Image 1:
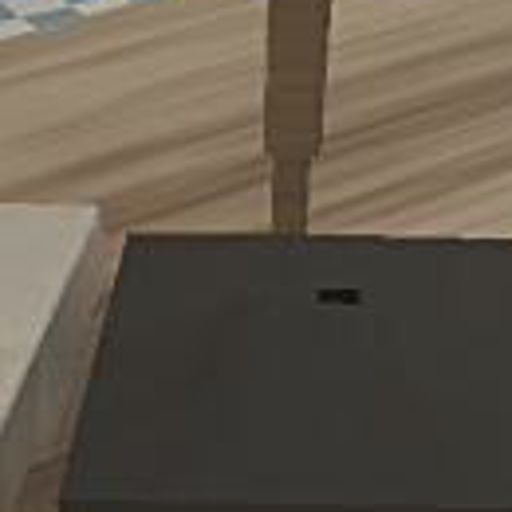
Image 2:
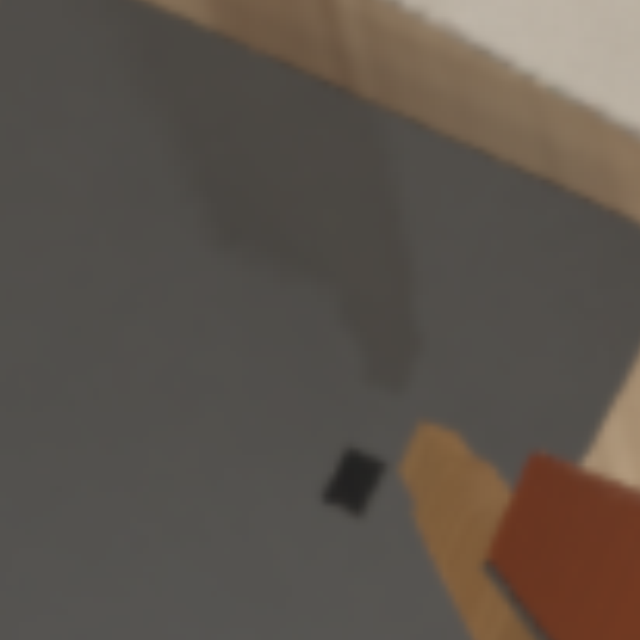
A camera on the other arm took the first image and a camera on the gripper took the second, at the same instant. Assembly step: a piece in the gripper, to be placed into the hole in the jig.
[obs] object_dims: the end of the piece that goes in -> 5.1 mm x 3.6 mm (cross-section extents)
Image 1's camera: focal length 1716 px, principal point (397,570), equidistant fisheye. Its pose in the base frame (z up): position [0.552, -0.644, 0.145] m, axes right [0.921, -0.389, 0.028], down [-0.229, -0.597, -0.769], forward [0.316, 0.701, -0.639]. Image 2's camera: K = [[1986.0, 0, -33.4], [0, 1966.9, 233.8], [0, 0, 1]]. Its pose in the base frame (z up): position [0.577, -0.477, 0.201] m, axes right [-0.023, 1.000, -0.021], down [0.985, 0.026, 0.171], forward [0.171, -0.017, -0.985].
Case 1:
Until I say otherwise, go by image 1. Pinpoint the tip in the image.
(288,228)
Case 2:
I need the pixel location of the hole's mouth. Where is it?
(339,295)
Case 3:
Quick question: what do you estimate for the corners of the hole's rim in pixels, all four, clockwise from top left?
(319,288), (359,288), (358,303), (318,302)
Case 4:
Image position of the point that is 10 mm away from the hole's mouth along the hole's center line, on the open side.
(339,236)
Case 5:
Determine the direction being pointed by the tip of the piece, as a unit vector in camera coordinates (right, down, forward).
[-0.07, 0.77, 0.64]
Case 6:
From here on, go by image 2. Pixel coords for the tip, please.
(427,451)
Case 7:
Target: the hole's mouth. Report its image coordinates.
(354,482)
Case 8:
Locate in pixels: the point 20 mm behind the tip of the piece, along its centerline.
(474,529)
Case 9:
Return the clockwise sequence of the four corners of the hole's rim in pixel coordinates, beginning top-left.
(347,447), (387,464), (361,517), (321,499)
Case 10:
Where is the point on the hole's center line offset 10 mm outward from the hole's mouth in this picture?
(373,514)
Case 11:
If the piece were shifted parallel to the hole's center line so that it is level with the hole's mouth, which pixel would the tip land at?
(405,421)
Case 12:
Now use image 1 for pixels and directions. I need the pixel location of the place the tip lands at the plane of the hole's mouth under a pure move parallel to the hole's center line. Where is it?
(289,288)
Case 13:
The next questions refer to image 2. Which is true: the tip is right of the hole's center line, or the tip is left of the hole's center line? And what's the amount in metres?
Right, 0.0046 m
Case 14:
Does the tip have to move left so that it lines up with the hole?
Yes
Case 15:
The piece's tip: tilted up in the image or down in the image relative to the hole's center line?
Up
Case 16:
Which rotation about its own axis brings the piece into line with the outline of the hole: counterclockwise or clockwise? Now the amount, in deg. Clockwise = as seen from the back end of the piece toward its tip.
Can't tell exactly from this view: somewhere between 23.0° clockwise and 5.0° counterclockwise. A closer look or another angle would help.
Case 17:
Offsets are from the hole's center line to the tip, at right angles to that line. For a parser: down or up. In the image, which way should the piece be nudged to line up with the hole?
down
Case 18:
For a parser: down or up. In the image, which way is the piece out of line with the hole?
up
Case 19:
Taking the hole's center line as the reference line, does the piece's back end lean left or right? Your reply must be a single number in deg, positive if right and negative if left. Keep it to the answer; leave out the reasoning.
-1.0
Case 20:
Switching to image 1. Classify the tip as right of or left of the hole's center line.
Left
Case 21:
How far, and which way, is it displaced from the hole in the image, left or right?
7.4 mm left
